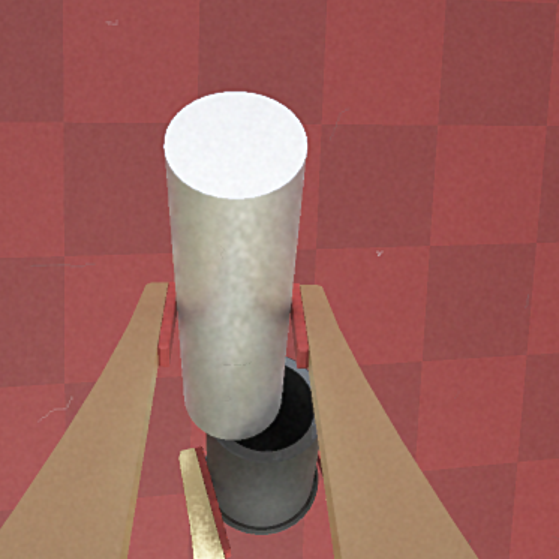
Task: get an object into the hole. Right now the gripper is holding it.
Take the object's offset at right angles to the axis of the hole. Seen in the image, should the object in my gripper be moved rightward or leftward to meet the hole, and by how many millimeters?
Rightward, 7.2 mm

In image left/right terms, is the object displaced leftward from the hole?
Yes

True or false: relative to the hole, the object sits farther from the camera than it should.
True

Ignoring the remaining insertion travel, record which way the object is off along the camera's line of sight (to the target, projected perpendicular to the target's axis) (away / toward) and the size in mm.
Away, 2.0 mm
